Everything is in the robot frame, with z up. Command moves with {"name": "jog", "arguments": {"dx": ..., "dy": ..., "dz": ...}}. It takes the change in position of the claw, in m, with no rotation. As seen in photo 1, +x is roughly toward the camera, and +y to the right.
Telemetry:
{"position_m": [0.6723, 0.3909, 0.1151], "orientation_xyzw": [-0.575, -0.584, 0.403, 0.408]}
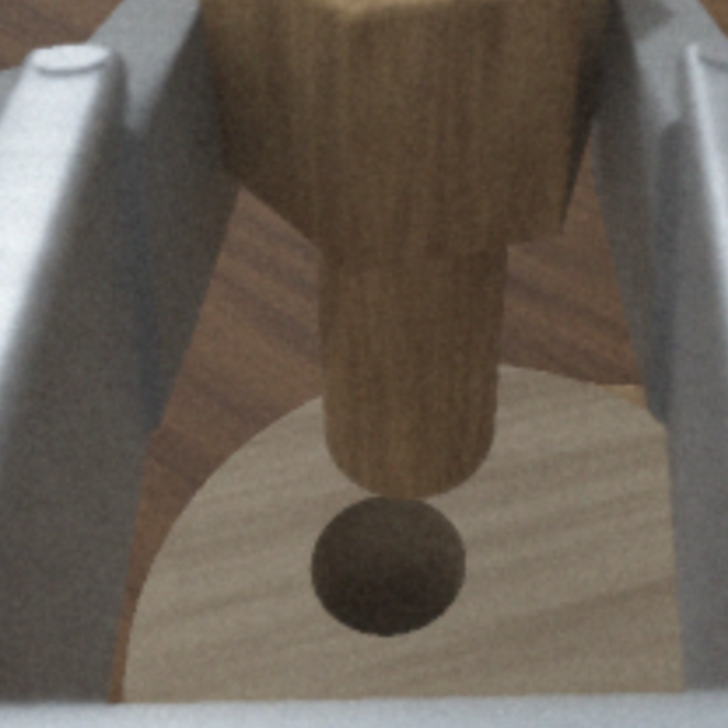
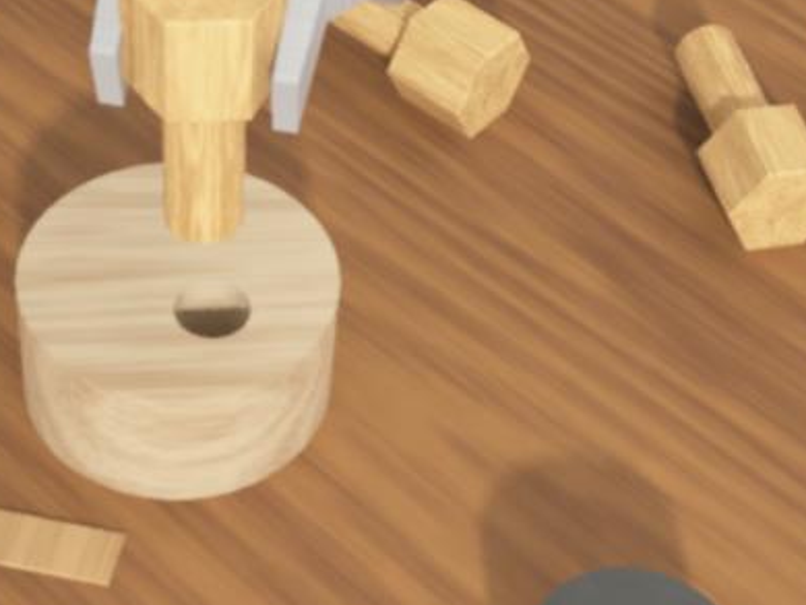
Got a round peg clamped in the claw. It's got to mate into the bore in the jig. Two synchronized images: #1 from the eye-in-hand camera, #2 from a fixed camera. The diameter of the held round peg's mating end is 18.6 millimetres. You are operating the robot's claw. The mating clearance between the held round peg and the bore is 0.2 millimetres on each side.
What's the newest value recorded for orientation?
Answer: [-0.575, -0.584, 0.403, 0.408]
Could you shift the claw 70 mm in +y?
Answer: {"name": "jog", "arguments": {"dx": 0.0000, "dy": 0.0700, "dz": 0.0000}}
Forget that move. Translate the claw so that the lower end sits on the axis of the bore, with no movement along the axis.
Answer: {"name": "jog", "arguments": {"dx": -0.0020, "dy": -0.0029, "dz": 0.0000}}
